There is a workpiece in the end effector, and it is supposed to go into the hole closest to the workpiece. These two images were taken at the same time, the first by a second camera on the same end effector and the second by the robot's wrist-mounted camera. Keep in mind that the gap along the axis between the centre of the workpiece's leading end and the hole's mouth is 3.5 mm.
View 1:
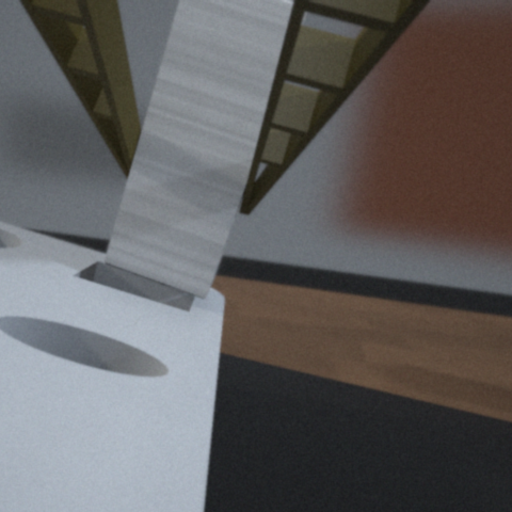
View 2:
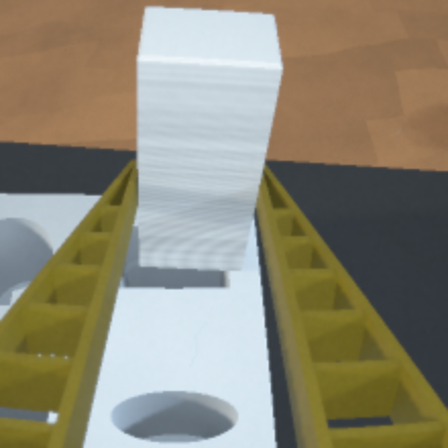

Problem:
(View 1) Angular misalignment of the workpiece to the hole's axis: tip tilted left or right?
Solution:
Left
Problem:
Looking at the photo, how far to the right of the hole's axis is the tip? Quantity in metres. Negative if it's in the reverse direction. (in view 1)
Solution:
0.0049
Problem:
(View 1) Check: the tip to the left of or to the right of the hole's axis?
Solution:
Right
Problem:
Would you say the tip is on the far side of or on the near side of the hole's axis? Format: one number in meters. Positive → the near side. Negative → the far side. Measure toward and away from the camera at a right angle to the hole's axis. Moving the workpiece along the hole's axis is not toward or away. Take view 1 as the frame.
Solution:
-0.0016
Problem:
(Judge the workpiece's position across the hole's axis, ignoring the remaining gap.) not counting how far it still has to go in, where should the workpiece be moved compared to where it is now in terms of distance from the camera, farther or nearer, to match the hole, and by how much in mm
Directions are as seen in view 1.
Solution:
nearer, 1.6 mm
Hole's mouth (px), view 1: (139, 284)
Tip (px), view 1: (161, 275)
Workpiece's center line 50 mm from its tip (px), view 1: (222, 85)
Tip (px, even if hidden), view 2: (191, 242)
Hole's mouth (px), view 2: (174, 256)
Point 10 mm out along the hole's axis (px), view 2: (174, 234)
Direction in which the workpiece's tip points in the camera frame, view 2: [-0.05, 0.71, 0.70]
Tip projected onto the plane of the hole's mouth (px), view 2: (190, 249)
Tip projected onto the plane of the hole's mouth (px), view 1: (157, 287)
